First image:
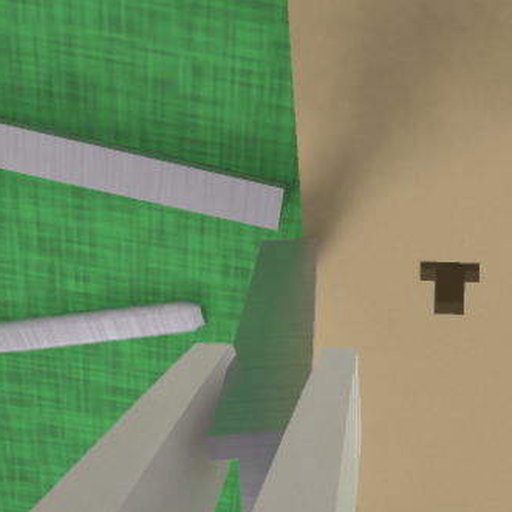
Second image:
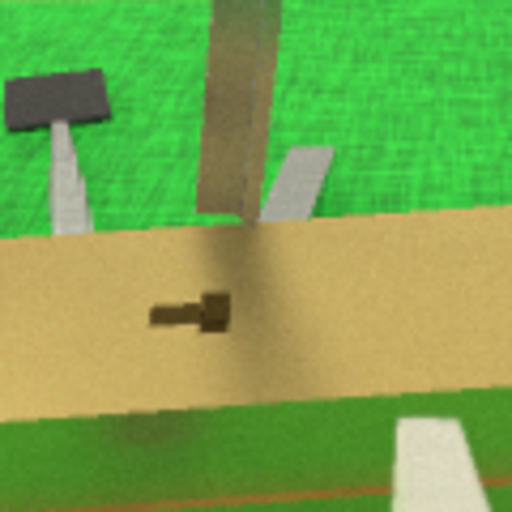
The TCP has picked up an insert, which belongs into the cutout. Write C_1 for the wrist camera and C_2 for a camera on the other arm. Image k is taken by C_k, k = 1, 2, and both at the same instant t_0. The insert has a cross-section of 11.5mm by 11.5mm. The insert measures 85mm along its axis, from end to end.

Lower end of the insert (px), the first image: (291, 265)
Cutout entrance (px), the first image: (449, 288)
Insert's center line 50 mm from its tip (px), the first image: (278, 359)
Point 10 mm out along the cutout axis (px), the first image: (447, 311)
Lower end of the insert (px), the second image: (226, 207)
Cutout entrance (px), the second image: (189, 313)
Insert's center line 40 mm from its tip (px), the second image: (245, 16)
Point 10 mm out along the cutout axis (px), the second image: (183, 260)
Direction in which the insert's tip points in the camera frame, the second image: [-0.14, 0.78, 0.61]
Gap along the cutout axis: 2 mm
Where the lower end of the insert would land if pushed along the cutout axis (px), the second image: (227, 217)
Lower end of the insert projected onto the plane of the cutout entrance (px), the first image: (293, 260)
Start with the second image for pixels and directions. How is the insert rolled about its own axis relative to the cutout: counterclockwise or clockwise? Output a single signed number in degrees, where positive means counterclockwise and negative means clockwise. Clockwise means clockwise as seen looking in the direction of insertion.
0
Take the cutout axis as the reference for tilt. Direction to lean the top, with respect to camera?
Away from the camera.
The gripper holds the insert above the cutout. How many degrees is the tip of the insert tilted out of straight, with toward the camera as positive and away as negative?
-11°
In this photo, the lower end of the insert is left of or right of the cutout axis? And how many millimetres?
Right, 8 mm
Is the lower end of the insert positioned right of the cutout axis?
Yes
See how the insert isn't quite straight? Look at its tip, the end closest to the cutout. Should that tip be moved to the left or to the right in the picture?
Right
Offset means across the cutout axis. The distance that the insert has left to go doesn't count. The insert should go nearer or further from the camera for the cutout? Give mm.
Nearer, 34 mm.
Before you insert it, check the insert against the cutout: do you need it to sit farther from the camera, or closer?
Closer
